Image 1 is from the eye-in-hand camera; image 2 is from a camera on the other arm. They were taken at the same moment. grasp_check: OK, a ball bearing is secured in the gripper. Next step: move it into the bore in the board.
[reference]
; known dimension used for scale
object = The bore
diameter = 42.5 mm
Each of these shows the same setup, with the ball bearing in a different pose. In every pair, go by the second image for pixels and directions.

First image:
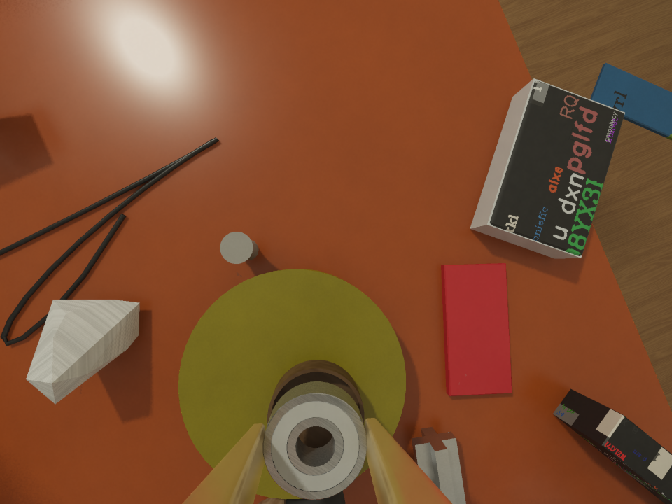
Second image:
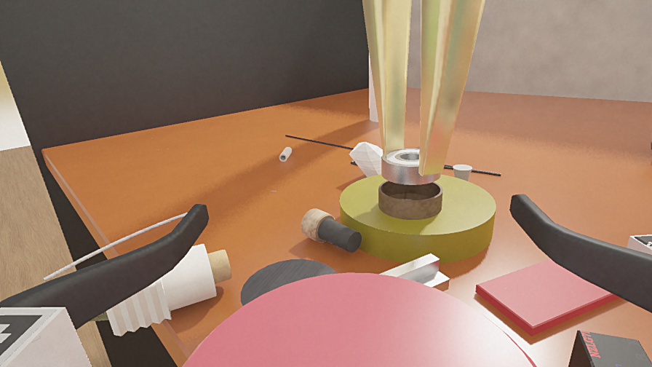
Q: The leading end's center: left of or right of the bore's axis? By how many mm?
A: 0.0 mm

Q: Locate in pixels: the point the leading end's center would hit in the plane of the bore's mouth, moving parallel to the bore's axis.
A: (410, 188)

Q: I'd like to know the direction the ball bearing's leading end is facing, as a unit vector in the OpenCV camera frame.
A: [0.06, 0.93, 0.37]

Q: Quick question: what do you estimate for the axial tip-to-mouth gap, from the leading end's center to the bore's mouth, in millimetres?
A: 11.1 mm

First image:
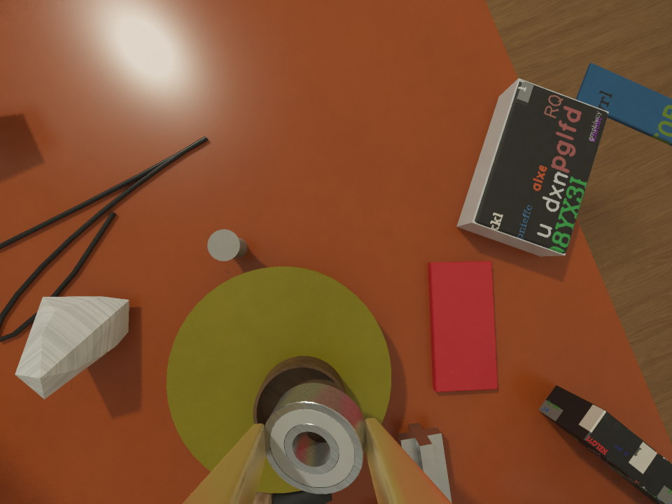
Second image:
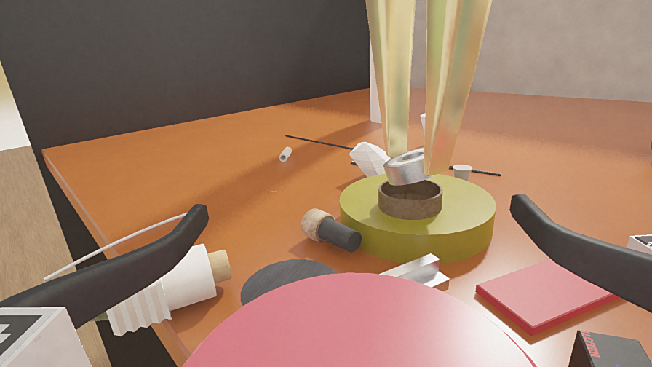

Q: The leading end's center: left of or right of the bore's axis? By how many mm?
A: right, 4.8 mm

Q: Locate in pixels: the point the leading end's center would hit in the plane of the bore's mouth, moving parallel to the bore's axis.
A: (416, 192)

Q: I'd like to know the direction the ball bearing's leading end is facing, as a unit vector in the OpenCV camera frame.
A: [0.34, 0.92, 0.19]

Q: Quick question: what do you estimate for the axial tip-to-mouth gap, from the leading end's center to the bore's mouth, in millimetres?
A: 14.1 mm

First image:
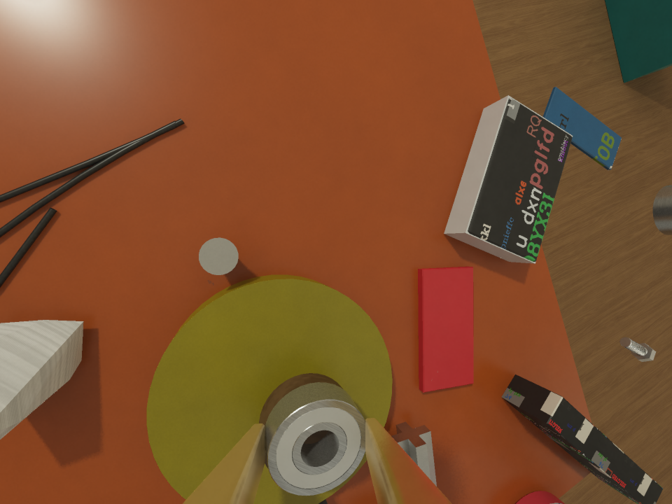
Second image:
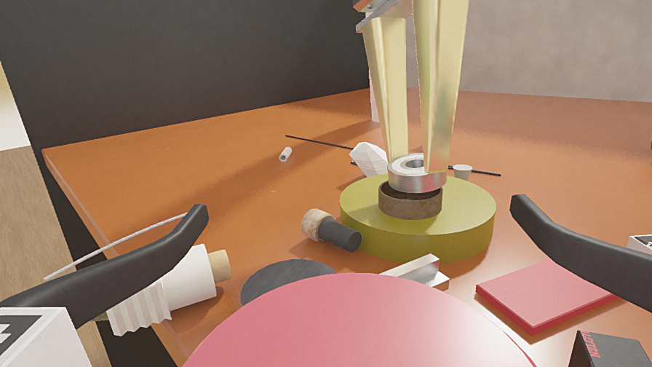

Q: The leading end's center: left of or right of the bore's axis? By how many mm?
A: right, 4.9 mm

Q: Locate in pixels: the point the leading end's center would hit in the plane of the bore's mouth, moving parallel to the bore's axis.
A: (417, 186)

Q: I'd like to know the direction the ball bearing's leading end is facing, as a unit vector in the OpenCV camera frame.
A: [0.16, 0.90, 0.41]

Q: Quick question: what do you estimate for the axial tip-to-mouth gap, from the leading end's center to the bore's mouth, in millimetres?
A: 4.8 mm

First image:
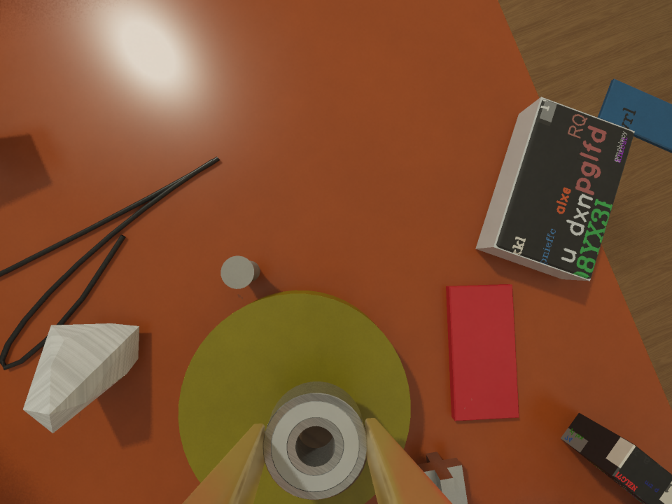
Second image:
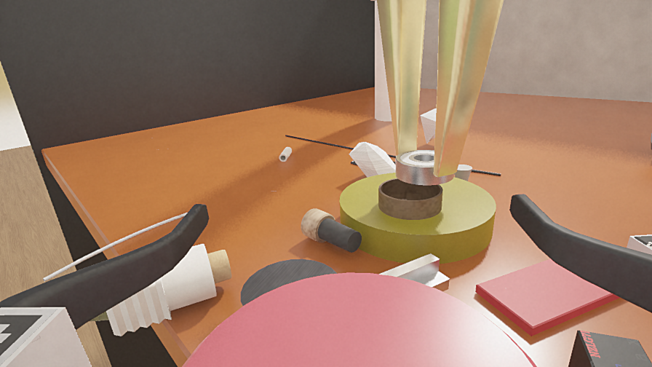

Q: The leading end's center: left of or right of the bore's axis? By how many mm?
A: right, 9.5 mm

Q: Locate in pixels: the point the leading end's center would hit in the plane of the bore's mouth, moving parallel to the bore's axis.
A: (423, 184)

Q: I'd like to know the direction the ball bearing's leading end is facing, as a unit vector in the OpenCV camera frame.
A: [0.06, 0.93, 0.36]

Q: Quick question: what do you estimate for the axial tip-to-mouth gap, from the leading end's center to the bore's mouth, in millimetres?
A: 7.9 mm

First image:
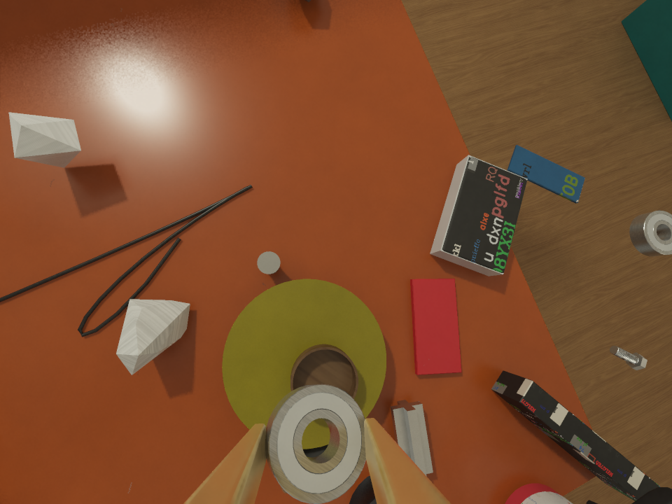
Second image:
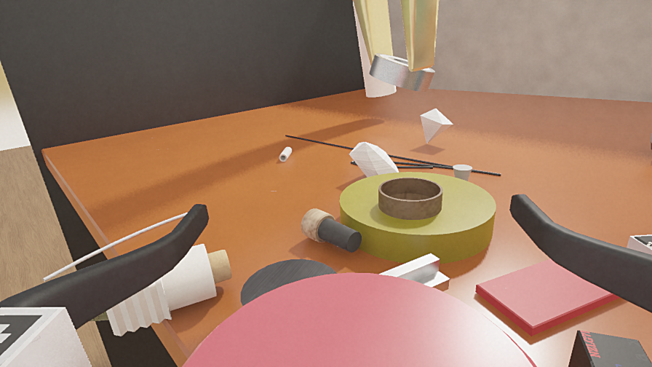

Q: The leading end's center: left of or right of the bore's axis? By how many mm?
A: left, 9.9 mm

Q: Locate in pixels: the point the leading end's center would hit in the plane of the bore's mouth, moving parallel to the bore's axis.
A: (396, 183)

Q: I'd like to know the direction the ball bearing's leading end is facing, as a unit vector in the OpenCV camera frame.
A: [-0.25, 0.86, 0.44]

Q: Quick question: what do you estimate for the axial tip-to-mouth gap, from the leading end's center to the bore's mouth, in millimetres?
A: 74.7 mm

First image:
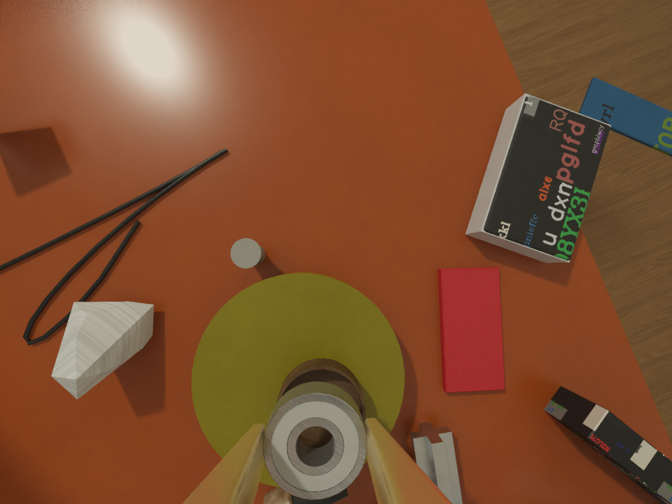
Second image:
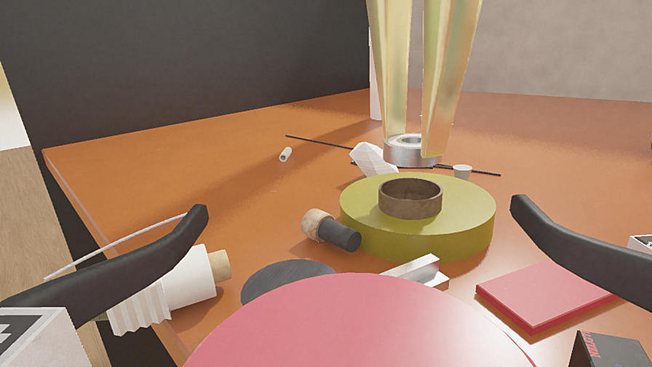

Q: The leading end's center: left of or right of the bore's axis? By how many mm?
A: right, 0.8 mm

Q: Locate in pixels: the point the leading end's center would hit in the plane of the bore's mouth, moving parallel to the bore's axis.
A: (411, 186)

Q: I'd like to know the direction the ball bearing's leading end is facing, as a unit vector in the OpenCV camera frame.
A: [0.06, 0.93, 0.37]

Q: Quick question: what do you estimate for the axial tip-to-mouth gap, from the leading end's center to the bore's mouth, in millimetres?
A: 22.2 mm
